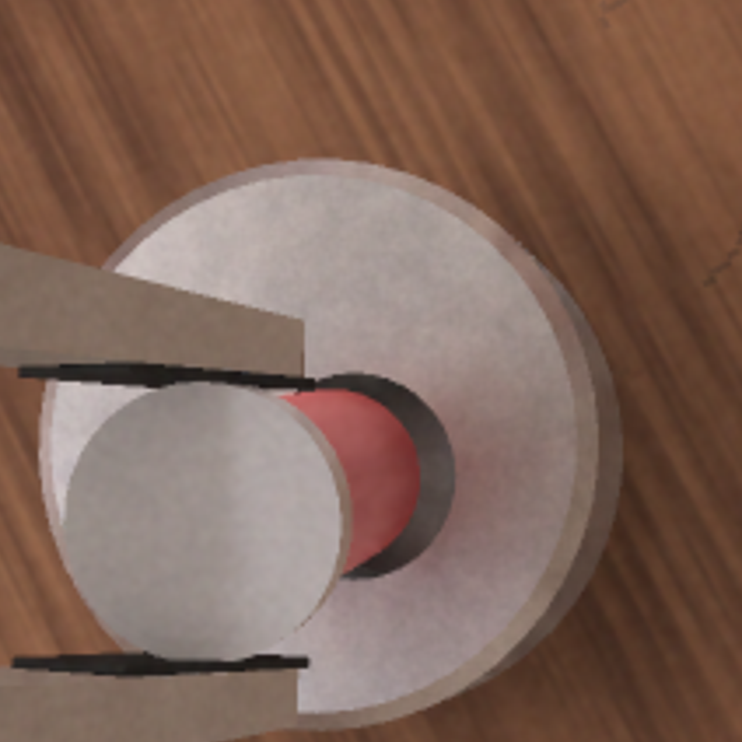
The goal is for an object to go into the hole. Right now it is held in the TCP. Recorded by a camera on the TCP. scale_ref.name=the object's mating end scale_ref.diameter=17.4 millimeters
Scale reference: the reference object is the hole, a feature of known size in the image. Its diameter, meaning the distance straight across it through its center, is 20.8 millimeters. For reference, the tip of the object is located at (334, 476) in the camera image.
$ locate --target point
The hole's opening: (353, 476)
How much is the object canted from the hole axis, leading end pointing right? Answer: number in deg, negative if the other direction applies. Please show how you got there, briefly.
Leading end at (334, 476)
50 mm back along its center line: (237, 510)
If it were straight, that would be at (206, 462)
The difference has a component of 29.8 px right
At about 12.25 px/mm, that's 29.8 / 12.25 = 2.4 mm
Its rear end leans asin(2.4 / 50) = 3° that way, so its leading end points left
=> -3

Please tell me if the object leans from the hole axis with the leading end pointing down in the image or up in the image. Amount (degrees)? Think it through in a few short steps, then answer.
Leading end at (334, 476)
50 mm back along its center line: (237, 510)
If it were straight, that would be at (206, 462)
The difference has a component of 48.5 px down in the image
At about 12.64 px/mm, that's 48.5 / 12.64 = 3.8 mm
Its rear end leans asin(3.8 / 50) = 4° that way, so its leading end points up in the image
=> 4° up

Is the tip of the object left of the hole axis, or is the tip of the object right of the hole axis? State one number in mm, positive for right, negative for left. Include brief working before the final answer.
Leading end at (334, 476), hole at (353, 476)
Gap along the axis ≈ 2.9 mm
Pushed straight in, it lands at (340, 477)
Its miss has a component of 12.7 px left
Scale that way ≈ 9.77 px/mm
Offset = 12.7 / 9.77 = 1.3 mm
=> -1.3
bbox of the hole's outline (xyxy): [252, 373, 455, 579]
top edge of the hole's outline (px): (352, 373)
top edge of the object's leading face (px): (333, 398)
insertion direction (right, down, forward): [0.24, 0.04, 0.97]
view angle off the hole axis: 11°
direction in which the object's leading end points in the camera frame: [0.19, -0.04, 0.98]
